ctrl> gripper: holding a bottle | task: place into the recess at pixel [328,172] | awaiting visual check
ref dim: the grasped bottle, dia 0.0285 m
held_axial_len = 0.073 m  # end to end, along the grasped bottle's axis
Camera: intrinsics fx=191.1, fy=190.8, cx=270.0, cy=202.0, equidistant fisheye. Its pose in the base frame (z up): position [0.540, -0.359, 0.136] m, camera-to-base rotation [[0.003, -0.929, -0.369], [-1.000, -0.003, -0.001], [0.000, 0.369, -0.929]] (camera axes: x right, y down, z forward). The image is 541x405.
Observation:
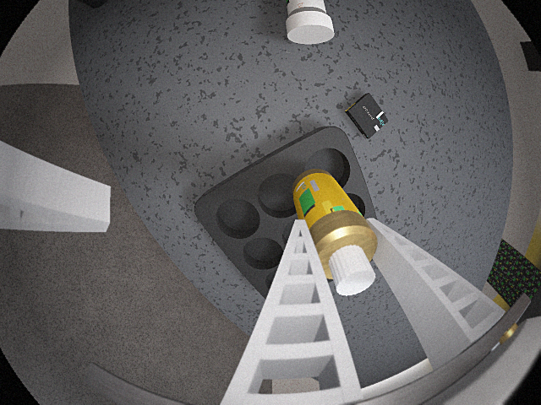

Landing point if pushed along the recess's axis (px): (311, 186)
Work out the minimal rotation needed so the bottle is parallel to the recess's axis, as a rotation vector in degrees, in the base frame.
[-1, 8, 0]
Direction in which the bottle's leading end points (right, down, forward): [-0.02, -0.49, 0.87]
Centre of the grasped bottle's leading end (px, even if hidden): (313, 188)
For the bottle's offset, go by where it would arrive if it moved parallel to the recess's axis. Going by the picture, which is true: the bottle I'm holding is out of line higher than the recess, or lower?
lower
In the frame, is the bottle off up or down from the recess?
down
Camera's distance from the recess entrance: 12.8 cm
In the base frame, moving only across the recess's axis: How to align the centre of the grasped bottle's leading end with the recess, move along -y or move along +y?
-y
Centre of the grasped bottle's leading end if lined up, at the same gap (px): (330, 173)
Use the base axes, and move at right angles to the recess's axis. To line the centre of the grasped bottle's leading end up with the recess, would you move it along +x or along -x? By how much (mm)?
+x, 10 mm
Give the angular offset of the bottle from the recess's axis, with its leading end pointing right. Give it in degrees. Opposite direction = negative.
-1
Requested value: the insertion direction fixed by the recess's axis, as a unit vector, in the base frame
[0.00, 0.00, -1.00]
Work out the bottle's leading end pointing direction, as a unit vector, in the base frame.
[0.14, 0.02, -0.99]
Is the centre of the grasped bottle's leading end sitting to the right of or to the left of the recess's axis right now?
Left
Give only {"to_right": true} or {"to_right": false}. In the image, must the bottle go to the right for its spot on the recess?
{"to_right": true}
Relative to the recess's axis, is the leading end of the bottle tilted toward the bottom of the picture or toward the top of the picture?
Up
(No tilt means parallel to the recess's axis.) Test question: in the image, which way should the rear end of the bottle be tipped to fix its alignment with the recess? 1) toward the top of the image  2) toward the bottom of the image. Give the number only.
1
